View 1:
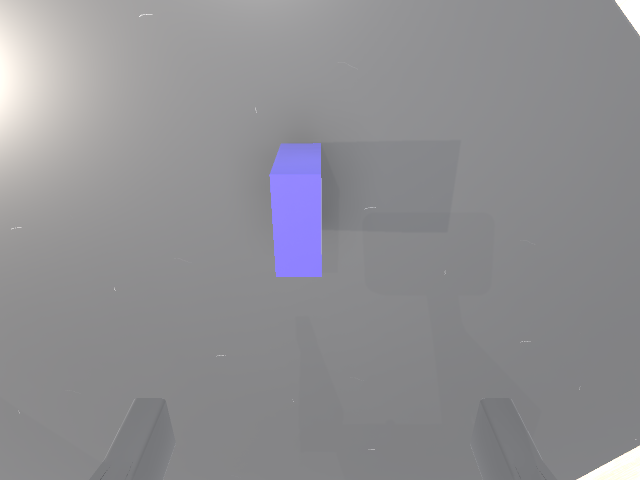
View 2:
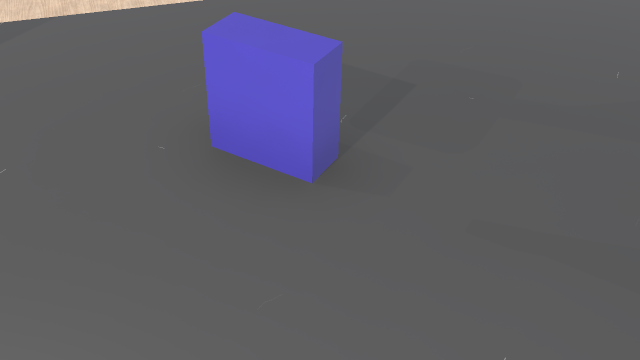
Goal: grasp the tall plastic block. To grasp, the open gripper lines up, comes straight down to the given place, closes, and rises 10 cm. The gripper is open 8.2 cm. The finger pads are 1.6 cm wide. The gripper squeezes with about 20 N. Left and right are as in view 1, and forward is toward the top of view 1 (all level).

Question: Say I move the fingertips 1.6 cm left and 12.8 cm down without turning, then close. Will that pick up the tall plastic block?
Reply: Yes

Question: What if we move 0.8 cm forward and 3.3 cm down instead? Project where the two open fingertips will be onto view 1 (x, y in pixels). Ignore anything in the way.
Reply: [199, 322] and [445, 322]
